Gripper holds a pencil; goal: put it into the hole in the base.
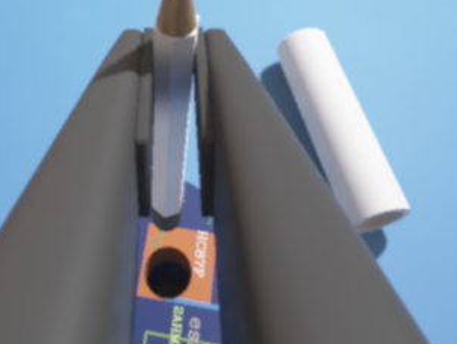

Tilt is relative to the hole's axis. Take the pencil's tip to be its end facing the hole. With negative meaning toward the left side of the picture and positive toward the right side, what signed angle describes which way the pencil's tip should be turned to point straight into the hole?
+2°

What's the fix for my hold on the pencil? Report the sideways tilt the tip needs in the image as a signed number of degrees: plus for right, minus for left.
2°

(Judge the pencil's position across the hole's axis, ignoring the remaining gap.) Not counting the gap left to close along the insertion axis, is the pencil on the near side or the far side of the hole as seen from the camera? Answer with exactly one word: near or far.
far
